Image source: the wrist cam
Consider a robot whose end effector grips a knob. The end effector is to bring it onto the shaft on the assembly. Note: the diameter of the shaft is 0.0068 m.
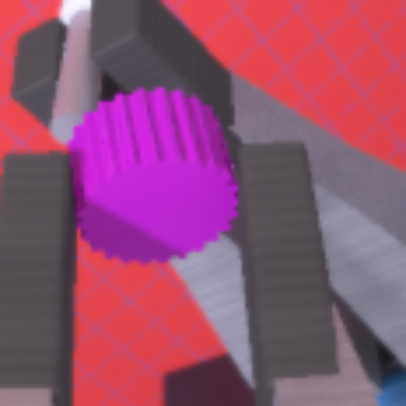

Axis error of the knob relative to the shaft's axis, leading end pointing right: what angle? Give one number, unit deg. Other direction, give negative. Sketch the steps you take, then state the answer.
Leading end at [144, 144]
10 mm back along its center line: [155, 195]
If it were straight, that would be at [140, 195]
The difference has a component of 15.4 px right
At about 7.15 px/mm, that's 15.4 / 7.15 = 2.2 mm
Its tail end leans asin(2.2 / 10) = 13° that way, so its leading end points left
Answer: -13
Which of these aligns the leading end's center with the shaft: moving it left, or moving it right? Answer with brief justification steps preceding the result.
Leading end at [144, 144], shaft at [72, 130]
Gap along the axis ≈ 2.6 mm
Pushed straight on, it lands at [145, 132]
Its miss has a component of 72.8 px right
Scale that way ≈ 6.73 px/mm
Offset = 72.8 / 6.73 = 10.8 mm
Answer: left
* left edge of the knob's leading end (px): [72, 146]
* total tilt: 12°
